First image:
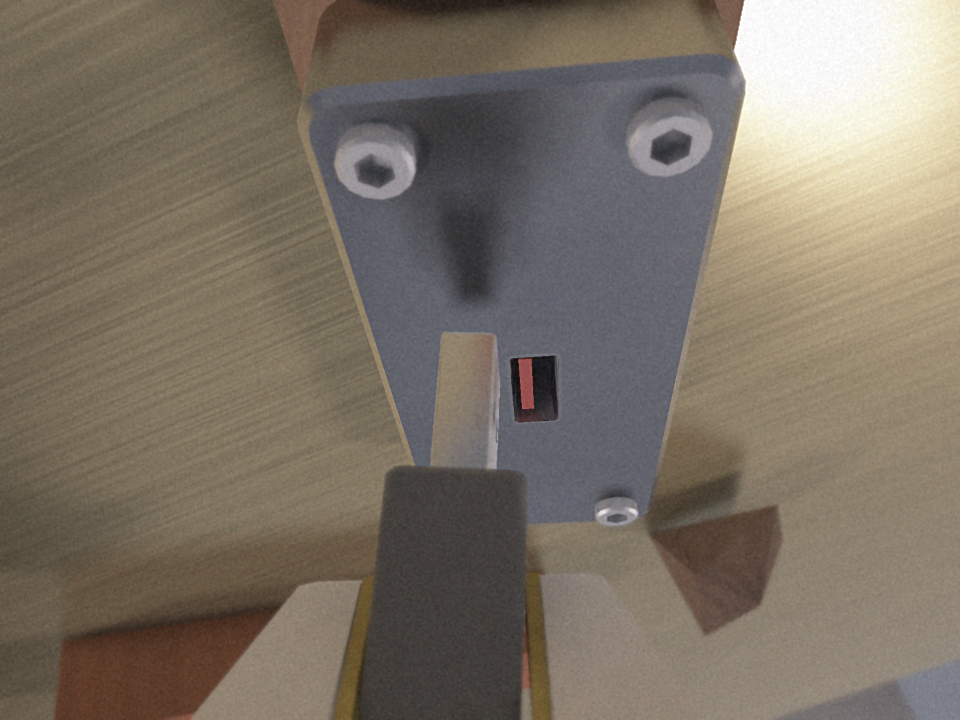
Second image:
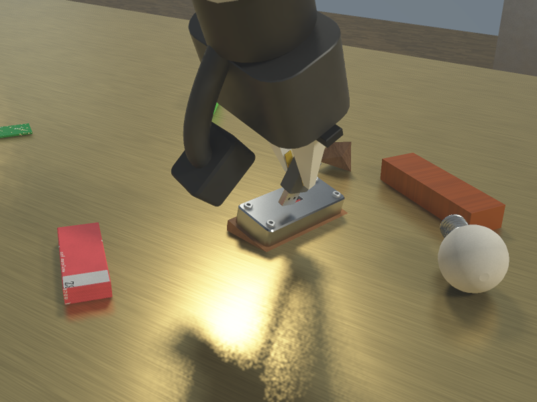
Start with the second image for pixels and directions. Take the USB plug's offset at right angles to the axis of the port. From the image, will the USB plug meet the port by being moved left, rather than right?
No
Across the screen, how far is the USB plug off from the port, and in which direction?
4.9 mm to the left
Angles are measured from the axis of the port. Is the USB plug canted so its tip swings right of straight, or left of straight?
Left
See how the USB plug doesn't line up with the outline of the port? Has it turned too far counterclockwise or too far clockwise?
clockwise
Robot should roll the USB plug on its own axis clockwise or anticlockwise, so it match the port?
anticlockwise
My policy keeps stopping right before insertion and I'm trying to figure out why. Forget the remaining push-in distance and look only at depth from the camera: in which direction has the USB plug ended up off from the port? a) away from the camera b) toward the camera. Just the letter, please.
b
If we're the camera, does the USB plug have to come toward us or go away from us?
away from us
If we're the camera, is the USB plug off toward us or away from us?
toward us
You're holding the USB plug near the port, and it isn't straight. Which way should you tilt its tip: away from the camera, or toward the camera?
away
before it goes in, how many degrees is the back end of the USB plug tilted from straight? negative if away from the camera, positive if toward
-7°
